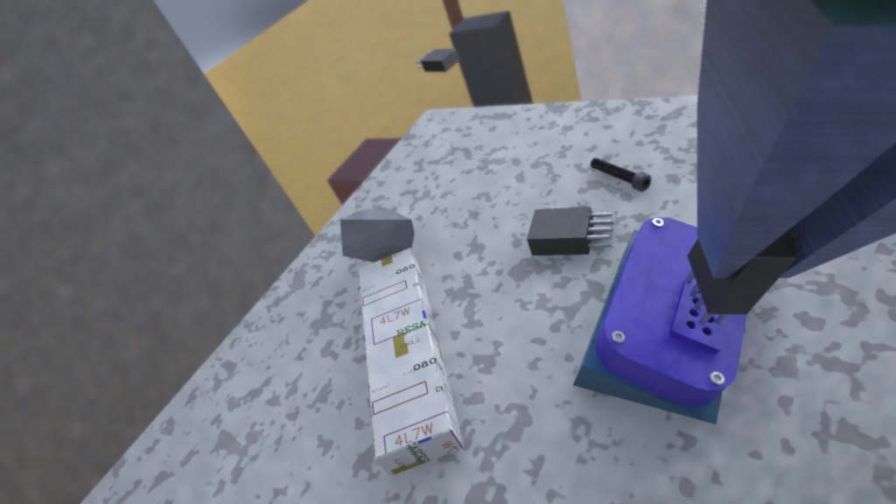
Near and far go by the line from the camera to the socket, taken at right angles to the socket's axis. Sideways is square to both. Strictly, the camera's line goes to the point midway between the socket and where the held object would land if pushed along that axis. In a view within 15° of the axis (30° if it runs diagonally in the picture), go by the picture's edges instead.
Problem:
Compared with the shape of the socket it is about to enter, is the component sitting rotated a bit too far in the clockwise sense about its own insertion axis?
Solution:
No
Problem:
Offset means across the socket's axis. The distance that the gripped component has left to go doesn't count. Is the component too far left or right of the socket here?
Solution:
left
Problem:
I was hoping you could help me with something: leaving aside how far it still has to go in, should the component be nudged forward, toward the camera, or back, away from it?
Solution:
back
